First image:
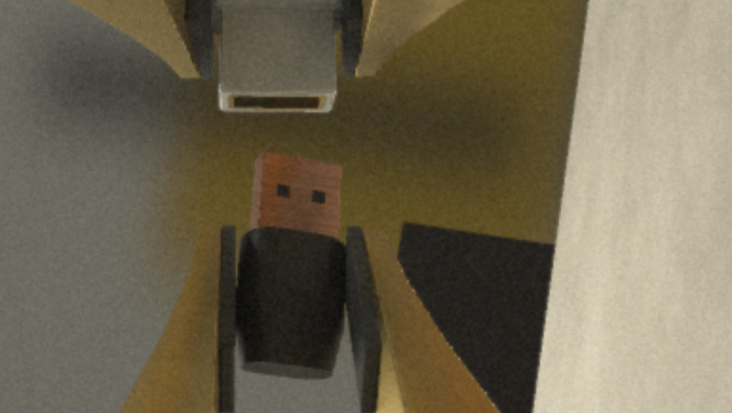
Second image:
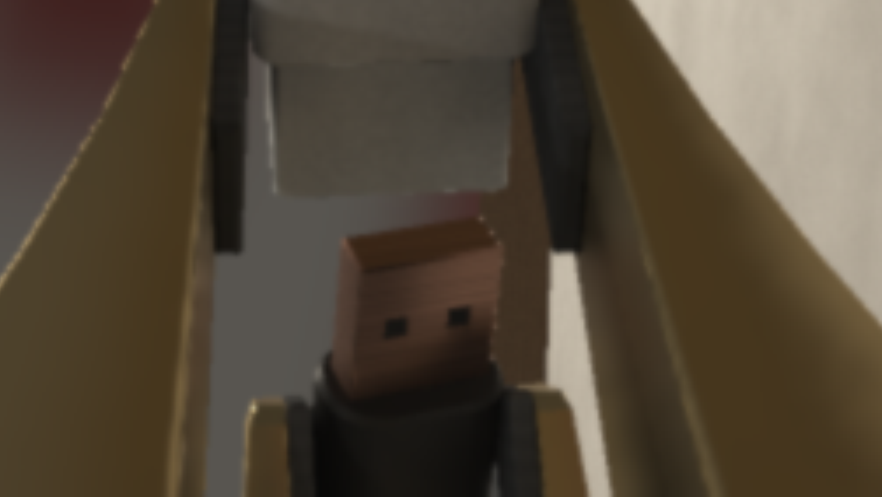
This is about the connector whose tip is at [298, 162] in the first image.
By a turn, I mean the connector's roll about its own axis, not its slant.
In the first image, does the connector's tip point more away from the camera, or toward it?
Away

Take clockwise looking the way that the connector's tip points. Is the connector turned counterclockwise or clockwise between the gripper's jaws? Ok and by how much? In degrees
15.6 deg clockwise

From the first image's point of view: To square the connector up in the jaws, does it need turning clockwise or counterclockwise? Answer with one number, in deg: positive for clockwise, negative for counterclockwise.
-15.6
